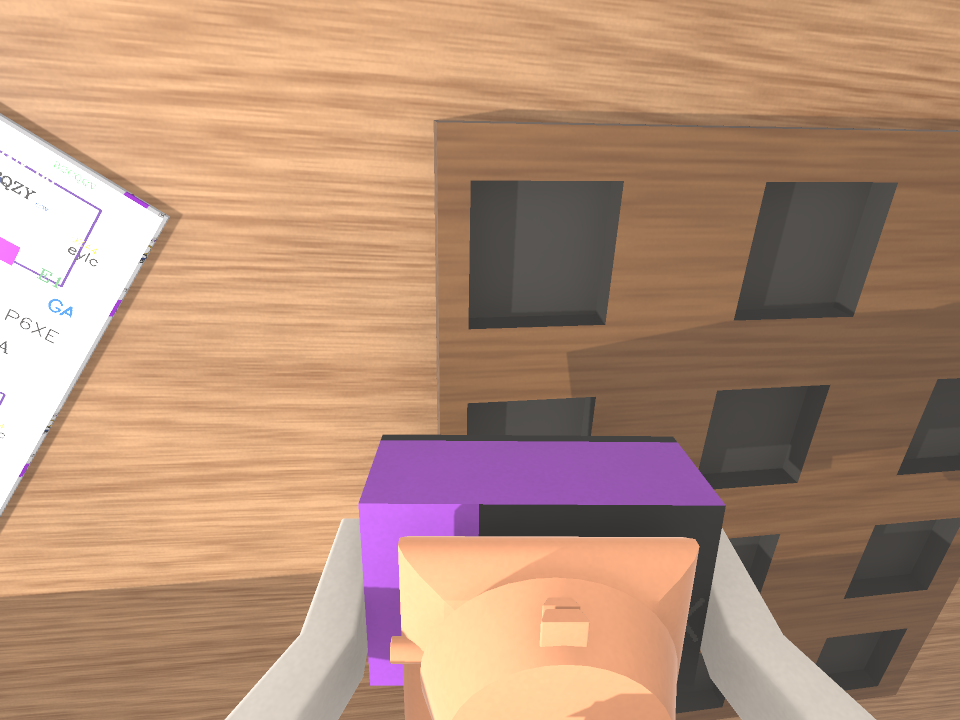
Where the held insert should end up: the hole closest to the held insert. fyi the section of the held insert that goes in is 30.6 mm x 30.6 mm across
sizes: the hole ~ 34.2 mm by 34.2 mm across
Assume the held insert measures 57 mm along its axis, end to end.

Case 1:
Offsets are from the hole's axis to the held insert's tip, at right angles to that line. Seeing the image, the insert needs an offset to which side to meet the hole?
The right
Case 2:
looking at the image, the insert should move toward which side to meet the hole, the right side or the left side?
the right side
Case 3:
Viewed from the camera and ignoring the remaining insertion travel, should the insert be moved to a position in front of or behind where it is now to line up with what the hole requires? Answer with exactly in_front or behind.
behind
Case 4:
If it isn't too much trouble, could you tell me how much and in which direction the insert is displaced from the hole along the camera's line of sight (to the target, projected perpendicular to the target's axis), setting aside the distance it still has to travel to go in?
10 mm toward the camera
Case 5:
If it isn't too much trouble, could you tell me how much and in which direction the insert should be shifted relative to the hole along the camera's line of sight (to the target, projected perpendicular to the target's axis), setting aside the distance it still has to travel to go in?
10 mm away from the camera
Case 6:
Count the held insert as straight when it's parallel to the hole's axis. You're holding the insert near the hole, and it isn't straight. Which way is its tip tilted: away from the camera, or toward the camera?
away
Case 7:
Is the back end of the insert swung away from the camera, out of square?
No
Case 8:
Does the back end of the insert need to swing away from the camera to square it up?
Yes
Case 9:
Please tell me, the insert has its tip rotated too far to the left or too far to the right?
Too far to the right.
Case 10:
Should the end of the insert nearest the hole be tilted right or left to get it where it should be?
left
